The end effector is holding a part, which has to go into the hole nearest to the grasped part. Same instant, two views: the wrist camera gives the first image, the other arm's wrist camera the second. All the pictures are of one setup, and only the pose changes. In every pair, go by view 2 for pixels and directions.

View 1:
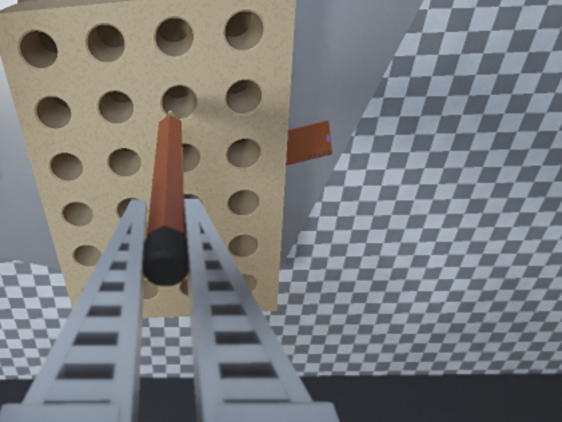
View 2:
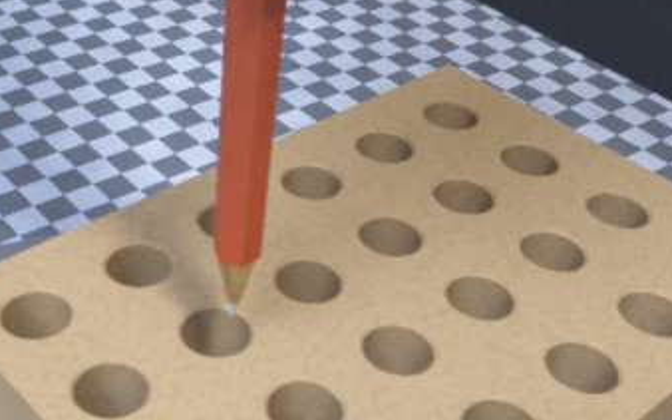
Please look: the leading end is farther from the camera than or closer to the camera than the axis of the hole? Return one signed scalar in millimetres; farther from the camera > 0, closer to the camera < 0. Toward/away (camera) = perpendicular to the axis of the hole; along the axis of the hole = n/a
-2.5
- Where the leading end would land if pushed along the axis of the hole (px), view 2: [230, 338]

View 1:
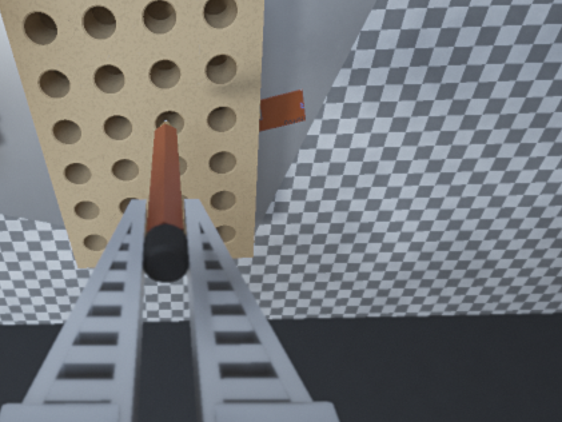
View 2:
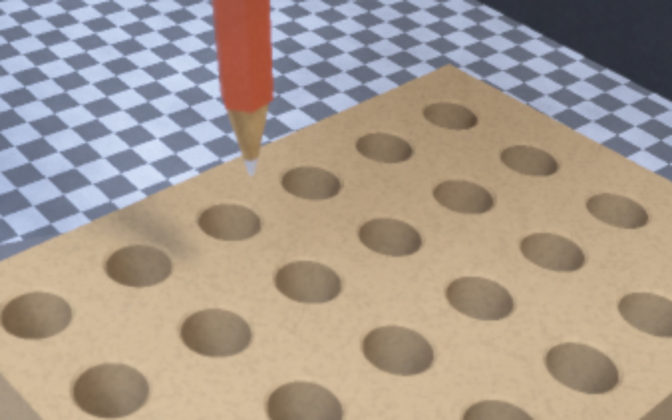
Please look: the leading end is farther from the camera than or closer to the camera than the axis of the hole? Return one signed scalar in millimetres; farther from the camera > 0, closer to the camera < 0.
4.3
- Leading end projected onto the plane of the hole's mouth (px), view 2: [238, 319]

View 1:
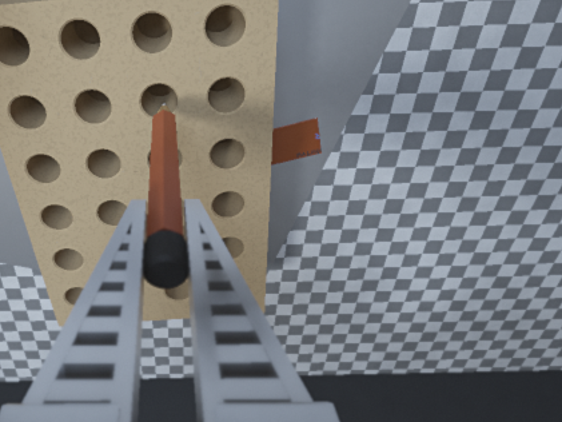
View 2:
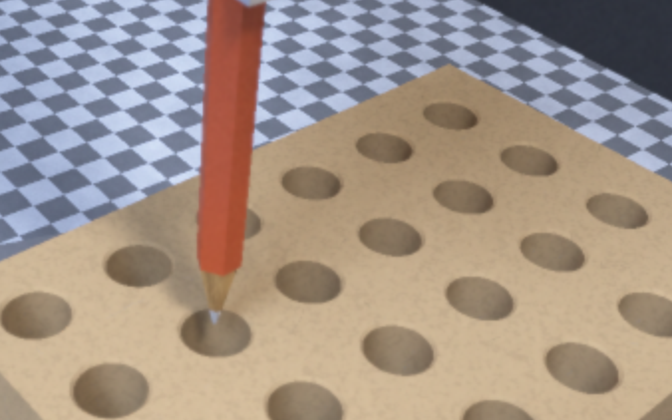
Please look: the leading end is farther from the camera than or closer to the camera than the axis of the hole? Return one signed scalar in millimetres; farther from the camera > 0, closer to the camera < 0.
2.5
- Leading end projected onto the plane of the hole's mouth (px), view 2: [214, 322]

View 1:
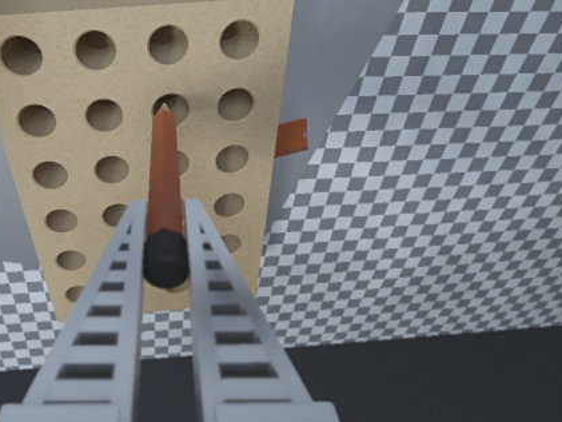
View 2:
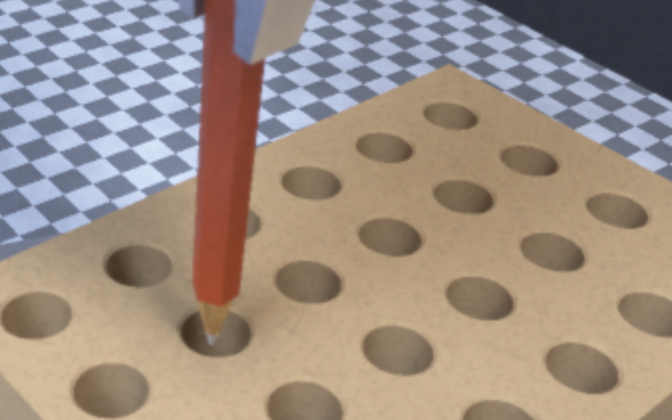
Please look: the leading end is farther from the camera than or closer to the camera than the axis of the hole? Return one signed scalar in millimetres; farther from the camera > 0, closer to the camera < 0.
-4.9
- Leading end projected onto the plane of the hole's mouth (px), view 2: [211, 343]

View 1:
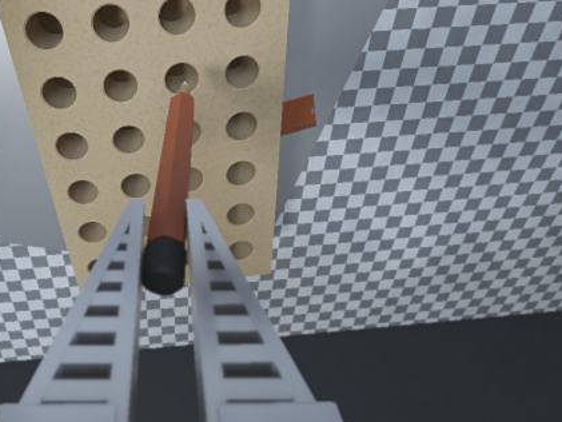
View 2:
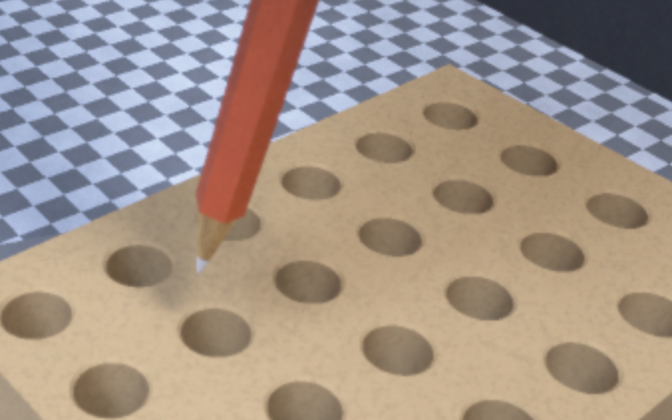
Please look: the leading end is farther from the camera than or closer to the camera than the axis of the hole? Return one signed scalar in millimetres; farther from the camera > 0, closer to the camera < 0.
-5.3
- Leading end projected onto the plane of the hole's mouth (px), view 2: [195, 344]
